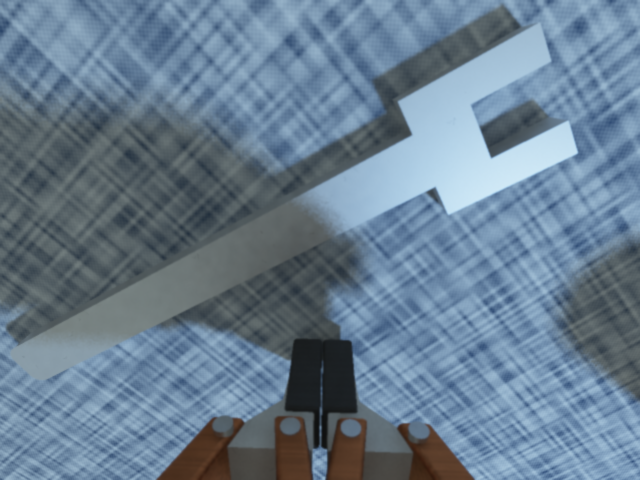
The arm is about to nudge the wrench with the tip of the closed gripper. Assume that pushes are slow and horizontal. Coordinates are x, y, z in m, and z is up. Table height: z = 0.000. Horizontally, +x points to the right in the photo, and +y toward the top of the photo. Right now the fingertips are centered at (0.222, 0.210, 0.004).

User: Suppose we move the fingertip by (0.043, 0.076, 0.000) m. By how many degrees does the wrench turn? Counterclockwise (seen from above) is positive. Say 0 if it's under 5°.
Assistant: 16

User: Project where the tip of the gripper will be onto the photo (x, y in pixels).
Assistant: (510, 99)

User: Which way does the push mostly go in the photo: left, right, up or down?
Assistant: up

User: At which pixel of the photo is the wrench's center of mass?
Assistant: (271, 235)

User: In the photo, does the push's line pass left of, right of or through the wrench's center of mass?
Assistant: Right of it

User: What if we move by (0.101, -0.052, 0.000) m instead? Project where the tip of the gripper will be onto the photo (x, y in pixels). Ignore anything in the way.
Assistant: (601, 476)
